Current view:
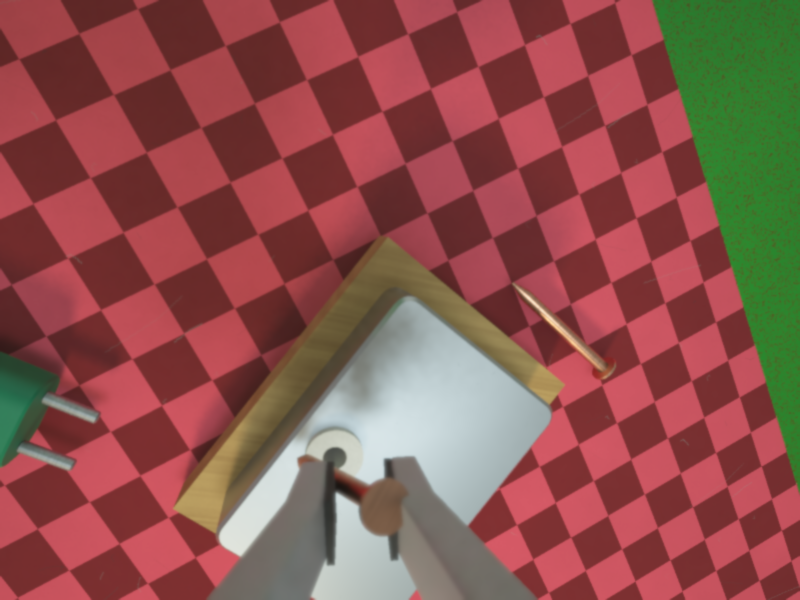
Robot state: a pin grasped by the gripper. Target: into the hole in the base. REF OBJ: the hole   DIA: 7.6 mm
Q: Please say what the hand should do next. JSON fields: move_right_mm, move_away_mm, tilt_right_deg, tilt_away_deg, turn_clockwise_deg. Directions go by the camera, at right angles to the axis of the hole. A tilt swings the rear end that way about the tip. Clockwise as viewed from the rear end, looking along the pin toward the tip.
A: {"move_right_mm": 11.0, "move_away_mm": 3.6, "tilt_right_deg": -18, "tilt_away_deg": 12, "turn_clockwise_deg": 0}
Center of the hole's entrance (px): (334, 458)
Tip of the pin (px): (297, 458)
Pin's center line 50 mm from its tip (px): (369, 498)
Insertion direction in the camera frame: [-0.20, -0.17, 0.97]
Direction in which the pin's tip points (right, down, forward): [-0.48, 0.07, 0.88]
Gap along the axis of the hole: 3.8 mm
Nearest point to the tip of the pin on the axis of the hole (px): (335, 463)
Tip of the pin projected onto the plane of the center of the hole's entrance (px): (297, 453)
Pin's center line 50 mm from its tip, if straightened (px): (300, 564)
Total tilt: 22°
